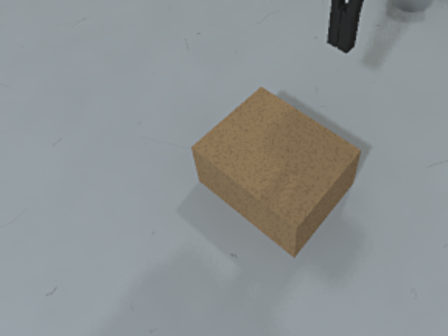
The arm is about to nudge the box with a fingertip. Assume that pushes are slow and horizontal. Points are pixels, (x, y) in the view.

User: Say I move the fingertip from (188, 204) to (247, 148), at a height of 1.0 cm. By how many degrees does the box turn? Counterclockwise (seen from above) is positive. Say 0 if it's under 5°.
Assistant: -32
